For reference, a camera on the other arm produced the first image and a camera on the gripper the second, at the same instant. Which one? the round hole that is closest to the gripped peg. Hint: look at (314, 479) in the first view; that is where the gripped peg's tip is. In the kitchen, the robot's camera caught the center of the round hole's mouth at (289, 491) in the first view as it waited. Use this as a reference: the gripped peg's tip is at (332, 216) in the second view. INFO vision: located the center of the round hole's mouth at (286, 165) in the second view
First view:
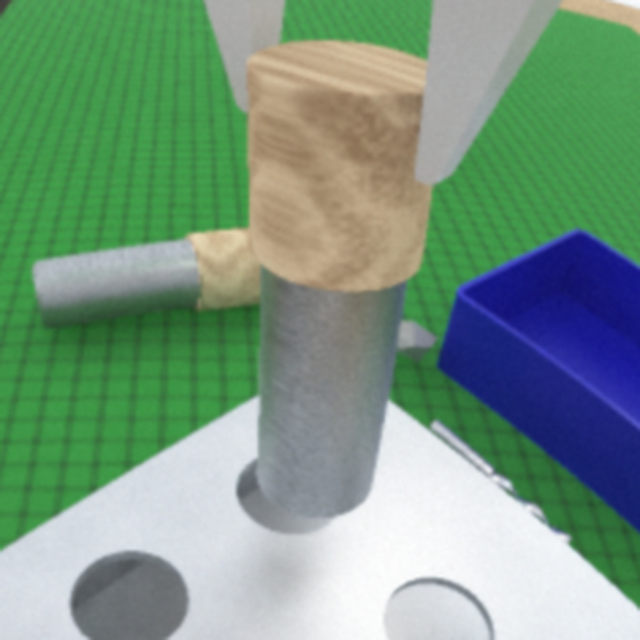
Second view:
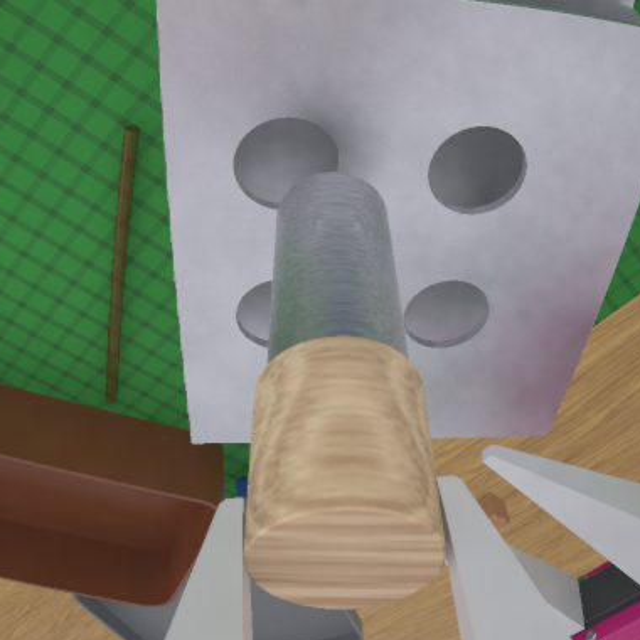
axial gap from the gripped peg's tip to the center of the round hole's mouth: 19.8 mm
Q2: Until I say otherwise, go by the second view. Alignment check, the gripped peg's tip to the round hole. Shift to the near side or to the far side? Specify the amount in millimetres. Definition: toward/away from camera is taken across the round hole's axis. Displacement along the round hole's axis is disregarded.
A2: near side, 7.1 mm
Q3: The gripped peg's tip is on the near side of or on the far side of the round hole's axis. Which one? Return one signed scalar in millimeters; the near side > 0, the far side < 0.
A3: -7.1
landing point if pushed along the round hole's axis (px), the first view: (305, 525)
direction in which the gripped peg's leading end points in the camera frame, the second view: [-0.01, -0.73, 0.68]
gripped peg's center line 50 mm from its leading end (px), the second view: (336, 336)
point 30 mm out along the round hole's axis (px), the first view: (301, 417)
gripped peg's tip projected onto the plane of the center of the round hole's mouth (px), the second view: (326, 181)
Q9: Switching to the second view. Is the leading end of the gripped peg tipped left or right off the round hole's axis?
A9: right
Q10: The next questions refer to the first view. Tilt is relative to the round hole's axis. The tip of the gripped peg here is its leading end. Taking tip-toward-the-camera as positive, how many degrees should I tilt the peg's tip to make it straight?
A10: -2 degrees
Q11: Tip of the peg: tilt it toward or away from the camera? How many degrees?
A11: Away, 2°
